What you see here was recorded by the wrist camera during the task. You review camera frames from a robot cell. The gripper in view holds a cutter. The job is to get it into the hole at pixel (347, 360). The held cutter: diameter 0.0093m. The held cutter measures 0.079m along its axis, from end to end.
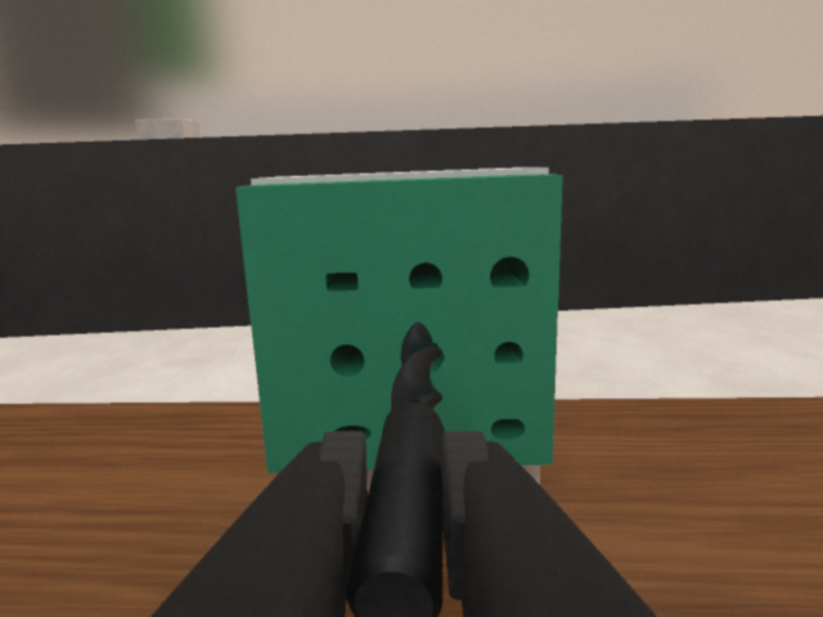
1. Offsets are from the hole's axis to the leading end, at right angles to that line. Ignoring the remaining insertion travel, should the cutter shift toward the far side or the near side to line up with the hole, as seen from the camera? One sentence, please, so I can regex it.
It should shift toward the far side.
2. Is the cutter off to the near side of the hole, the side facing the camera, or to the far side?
near
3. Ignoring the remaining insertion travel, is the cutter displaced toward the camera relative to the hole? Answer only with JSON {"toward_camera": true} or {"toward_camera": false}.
{"toward_camera": true}
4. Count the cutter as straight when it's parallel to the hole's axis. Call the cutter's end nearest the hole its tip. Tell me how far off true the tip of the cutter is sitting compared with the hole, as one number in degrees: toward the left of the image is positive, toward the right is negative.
-4°
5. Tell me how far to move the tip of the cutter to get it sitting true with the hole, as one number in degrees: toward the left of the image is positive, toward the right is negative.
4°
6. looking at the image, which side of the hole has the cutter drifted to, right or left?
right
